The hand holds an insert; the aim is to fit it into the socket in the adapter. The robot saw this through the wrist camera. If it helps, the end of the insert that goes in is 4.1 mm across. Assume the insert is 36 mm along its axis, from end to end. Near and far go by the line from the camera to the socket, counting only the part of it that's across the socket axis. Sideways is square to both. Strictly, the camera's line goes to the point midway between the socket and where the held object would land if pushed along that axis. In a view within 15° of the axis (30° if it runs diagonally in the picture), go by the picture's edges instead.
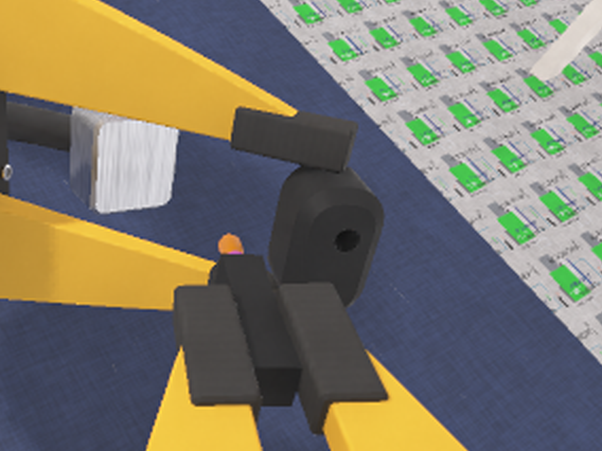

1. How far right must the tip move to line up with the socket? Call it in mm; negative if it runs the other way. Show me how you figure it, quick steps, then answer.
Tip at (228, 240), socket at (347, 241)
Gap along the axis ≈ 1.0 mm
Pushed straight in, it lands at (227, 237)
Its miss has a component of 106.7 px left
Scale that way ≈ 5.46 px/mm
Offset = 106.7 / 5.46 = 19.5 mm
So: +19.5
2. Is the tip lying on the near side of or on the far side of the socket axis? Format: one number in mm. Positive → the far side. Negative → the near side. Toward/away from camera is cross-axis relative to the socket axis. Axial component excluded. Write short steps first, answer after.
Tip at (228, 240), socket at (347, 241)
Gap along the axis ≈ 1.0 mm
Pushed straight in, it lands at (227, 237)
Its miss has a component of 52.0 px to the near side
Scale that way ≈ 4.56 px/mm
Offset = 52.0 / 4.56 = 11.4 mm
So: -11.4
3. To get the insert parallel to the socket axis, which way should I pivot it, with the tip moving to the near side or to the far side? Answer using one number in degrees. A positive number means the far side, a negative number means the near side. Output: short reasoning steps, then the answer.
Tip at (228, 240)
30 mm back along its center line: (262, 354)
If it were straight, that would be at (256, 338)
The difference has a component of 18.0 px to the far side
At about 5.51 px/mm, that's 18.0 / 5.51 = 3.3 mm
Its tail end leans asin(3.3 / 30) = 6° that way, so its tip points to the near side
So: +6
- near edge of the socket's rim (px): (342, 231)
